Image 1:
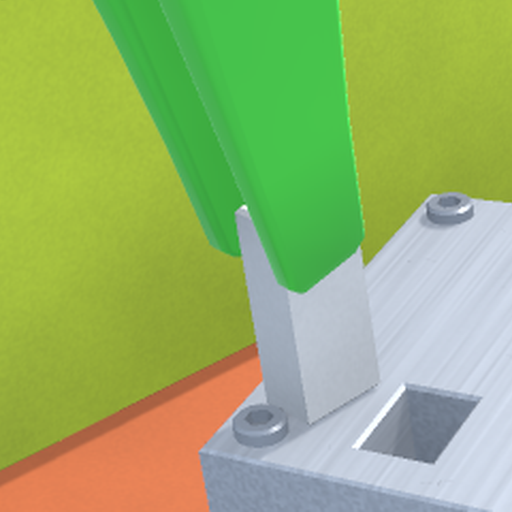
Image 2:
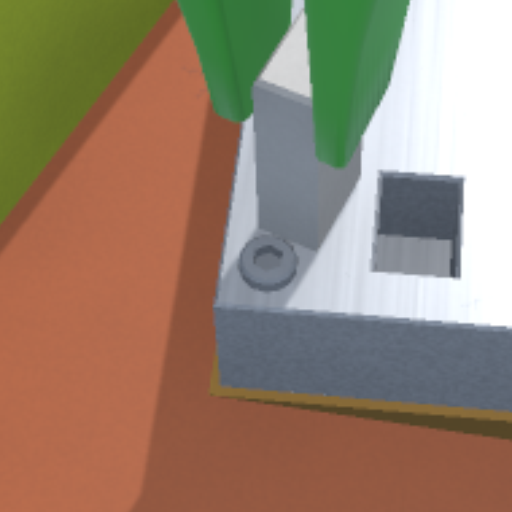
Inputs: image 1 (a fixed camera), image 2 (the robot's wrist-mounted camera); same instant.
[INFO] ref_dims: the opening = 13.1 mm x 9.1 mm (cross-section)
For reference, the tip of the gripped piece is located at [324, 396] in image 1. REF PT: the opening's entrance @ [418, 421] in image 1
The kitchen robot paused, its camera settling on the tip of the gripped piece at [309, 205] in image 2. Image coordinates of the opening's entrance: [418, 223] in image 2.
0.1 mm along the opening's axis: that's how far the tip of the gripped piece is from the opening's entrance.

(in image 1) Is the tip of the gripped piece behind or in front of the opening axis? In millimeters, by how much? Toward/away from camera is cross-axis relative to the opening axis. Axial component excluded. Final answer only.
behind, 7.3 mm
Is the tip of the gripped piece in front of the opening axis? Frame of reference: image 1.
no
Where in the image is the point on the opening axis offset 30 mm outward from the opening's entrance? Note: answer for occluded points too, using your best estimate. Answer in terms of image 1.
[385, 188]
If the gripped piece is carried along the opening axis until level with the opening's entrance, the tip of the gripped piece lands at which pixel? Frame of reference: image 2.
[309, 206]
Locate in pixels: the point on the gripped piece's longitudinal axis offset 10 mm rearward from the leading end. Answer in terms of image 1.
[312, 323]
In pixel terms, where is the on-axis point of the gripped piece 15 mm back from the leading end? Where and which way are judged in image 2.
[310, 125]
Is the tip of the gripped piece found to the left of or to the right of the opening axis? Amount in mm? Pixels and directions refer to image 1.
left, 10.3 mm
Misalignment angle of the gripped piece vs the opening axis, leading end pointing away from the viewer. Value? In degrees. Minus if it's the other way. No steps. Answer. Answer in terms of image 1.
0.0
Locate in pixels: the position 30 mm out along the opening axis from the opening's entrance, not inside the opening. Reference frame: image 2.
[436, 51]
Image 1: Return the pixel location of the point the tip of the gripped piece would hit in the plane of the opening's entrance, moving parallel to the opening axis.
[324, 397]
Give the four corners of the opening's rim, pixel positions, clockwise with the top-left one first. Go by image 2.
[382, 173], [460, 179], [455, 274], [374, 268]
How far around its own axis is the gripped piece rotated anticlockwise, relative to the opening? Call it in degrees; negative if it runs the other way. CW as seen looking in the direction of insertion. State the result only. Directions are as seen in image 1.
-20.6
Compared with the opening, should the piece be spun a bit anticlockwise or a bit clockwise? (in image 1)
anticlockwise
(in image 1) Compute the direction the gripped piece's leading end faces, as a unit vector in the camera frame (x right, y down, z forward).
[0.19, 0.93, 0.33]
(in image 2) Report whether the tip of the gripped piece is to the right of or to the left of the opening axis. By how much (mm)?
left, 12.5 mm
